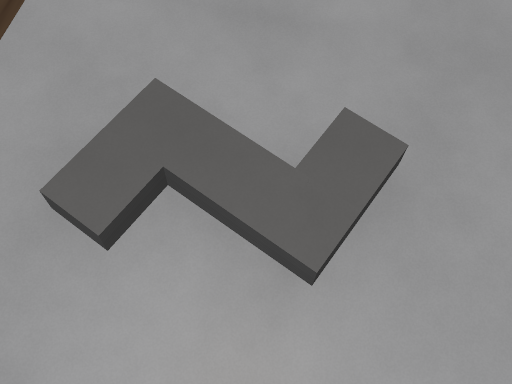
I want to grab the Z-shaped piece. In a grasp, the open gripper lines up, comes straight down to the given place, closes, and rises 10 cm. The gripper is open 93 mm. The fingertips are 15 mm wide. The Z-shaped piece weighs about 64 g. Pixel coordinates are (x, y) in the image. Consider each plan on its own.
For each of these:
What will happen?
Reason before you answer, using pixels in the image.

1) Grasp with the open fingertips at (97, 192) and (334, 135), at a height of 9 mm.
Way in: a finger hits the Z-shaped piece at (333, 120).
Answer: A finger hits the Z-shaped piece on the way in.

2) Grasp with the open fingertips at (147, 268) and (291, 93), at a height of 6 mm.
Way in: clear.
The fingers overlap it by 9 mm from their tips.
Width at the pads: 28 mm
Once gripped, the pads press on it head-on.
Weight: about 64 g
Center of mass: (229, 176), 3 mm horizontally from the middle of where it's gripped
The pads can hold that.
Answer: It's held firmly, and lifts cleanly.

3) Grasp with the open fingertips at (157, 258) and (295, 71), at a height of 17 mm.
Way in: clear.
Between the pads: nothing. They close 2 mm short of it.
Answer: The fingers miss it, and close on air.

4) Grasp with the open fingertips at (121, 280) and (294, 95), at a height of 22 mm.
Way in: clear.
Between the pads: nothing. They close 7 mm short of it.
Answer: The fingers miss it, and close on air.
